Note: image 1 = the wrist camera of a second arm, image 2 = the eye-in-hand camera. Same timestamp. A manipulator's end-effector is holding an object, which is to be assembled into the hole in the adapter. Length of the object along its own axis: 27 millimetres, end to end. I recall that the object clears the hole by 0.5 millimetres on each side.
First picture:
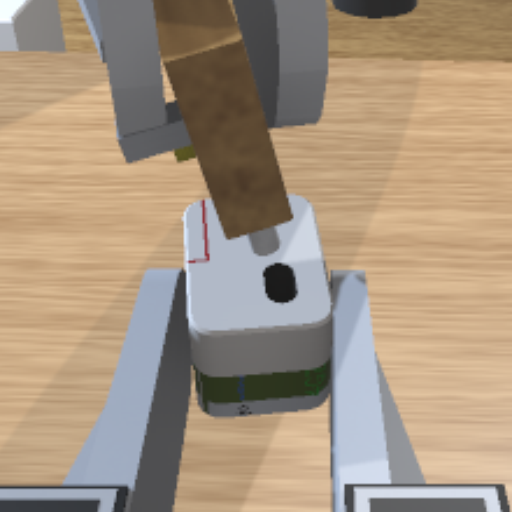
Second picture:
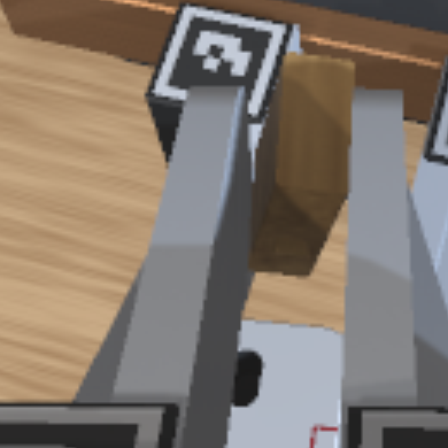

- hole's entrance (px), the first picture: x=280, y=282
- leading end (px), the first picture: x=263, y=238
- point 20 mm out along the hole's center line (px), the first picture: x=280, y=165
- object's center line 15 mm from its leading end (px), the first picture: x=228, y=127
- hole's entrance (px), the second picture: x=243, y=378
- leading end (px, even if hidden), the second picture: x=272, y=237
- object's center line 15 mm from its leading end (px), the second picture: x=295, y=178
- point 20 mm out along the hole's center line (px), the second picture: x=231, y=298
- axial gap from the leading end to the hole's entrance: 17.4 mm
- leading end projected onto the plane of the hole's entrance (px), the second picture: x=279, y=309
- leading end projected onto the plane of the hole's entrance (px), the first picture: x=265, y=338

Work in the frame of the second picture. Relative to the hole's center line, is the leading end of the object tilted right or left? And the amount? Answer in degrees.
11.3 degrees left

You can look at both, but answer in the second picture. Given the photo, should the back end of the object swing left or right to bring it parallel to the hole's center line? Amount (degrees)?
11.3 degrees left

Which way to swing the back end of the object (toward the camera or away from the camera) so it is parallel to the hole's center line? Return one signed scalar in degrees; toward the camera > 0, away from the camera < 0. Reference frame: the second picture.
-8.0

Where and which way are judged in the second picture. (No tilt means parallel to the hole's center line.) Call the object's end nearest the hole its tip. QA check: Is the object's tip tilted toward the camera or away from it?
The tip is tilted 8.0° away from the camera.

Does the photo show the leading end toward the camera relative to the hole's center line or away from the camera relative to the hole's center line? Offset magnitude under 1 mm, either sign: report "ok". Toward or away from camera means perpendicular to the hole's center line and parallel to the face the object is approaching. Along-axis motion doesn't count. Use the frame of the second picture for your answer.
away

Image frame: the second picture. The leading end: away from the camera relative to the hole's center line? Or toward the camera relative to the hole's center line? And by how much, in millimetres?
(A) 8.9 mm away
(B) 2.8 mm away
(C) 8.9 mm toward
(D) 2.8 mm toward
A

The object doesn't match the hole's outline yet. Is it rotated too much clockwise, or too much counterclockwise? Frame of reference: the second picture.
It's rotated too much counterclockwise.

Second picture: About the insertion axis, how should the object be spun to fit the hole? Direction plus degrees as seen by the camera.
CW 5.4°

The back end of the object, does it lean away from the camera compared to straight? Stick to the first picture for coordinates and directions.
Yes

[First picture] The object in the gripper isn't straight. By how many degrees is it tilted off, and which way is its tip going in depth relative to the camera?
3.5°, tip toward the camera
